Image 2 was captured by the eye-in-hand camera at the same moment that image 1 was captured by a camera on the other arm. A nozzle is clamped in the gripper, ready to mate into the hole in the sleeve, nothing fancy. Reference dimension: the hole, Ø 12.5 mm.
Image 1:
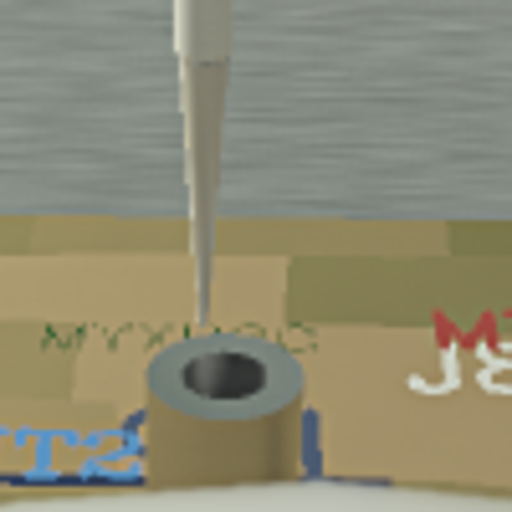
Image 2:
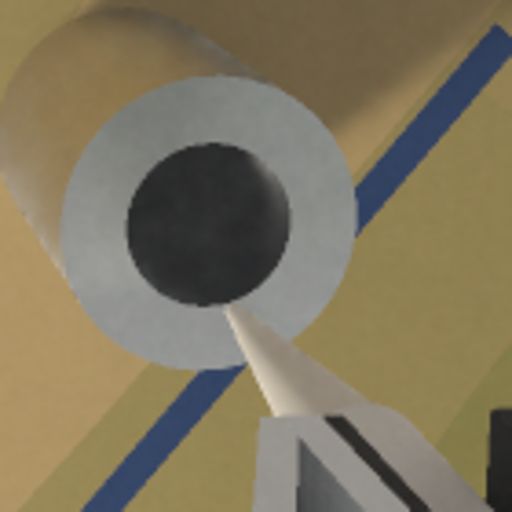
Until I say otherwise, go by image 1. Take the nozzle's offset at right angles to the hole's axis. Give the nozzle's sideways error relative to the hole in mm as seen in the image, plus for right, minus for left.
-3 mm
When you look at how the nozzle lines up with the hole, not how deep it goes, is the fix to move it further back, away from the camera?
Yes
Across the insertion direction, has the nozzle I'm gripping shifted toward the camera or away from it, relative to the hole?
It has shifted toward the camera.
